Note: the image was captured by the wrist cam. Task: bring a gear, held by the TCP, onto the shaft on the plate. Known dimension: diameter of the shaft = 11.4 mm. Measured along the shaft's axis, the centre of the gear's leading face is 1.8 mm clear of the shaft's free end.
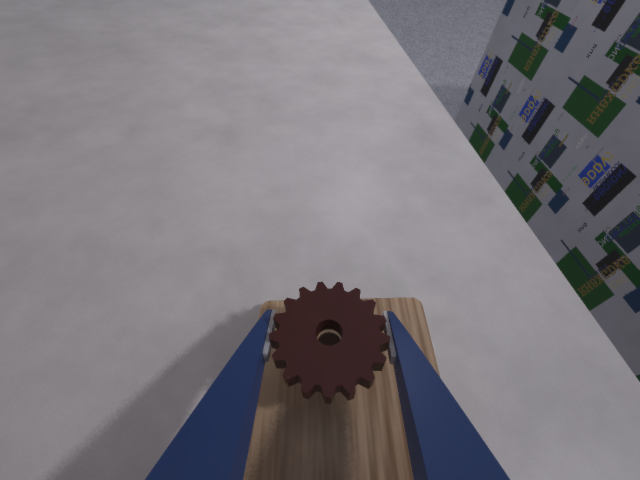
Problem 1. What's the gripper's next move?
It's lined up and straight, so slide it straight on.

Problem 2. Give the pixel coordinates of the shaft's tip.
[328, 342]

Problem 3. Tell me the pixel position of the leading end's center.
[329, 341]

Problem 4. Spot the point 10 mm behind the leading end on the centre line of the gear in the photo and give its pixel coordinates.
[329, 332]

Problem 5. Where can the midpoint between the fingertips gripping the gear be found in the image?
[329, 313]

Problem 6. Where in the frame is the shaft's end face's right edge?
[338, 343]

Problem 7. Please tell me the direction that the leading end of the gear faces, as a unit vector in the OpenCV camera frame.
[0.02, 0.64, 0.77]

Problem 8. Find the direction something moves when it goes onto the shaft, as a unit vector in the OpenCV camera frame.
[0.02, 0.64, 0.77]

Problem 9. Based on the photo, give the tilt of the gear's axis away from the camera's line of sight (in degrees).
22°

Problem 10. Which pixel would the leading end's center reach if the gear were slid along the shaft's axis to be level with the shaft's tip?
[329, 342]

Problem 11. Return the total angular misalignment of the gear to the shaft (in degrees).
0°
